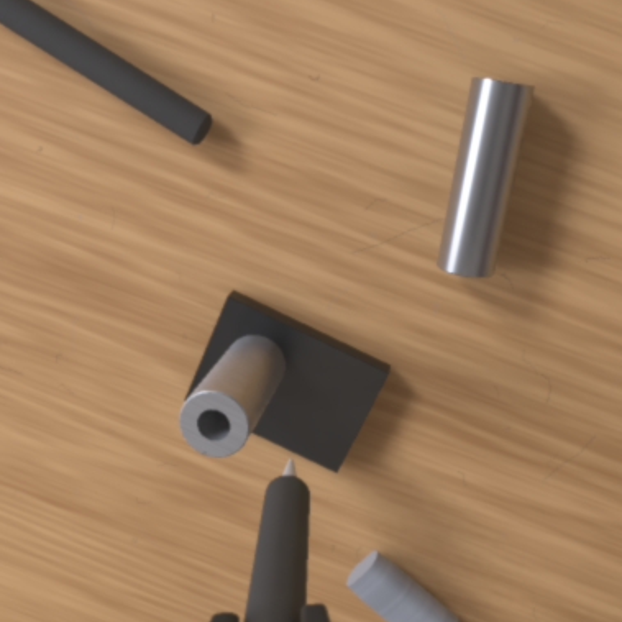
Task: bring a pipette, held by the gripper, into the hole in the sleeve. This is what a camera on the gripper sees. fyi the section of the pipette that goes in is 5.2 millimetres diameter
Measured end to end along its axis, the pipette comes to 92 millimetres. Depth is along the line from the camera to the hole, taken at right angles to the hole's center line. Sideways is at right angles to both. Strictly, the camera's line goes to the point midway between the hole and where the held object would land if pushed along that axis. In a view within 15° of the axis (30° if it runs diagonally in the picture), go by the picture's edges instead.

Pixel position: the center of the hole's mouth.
(213, 425)
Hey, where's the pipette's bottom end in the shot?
(291, 461)
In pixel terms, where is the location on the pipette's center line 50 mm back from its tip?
(280, 568)
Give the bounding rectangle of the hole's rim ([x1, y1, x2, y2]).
[196, 409, 230, 440]
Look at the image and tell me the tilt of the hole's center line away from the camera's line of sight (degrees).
28 degrees
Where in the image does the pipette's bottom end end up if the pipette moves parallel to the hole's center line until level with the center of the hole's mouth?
(296, 447)
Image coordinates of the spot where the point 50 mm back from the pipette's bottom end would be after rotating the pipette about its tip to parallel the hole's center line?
(236, 587)
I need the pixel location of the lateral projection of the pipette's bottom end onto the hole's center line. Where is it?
(205, 437)
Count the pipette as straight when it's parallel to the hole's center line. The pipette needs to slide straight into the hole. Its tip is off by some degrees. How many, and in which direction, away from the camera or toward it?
8 degrees, away from the camera.
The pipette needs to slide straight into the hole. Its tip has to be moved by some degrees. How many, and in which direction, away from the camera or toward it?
8 degrees, toward the camera.
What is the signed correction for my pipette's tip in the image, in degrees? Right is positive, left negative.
5°
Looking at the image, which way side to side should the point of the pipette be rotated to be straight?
Right
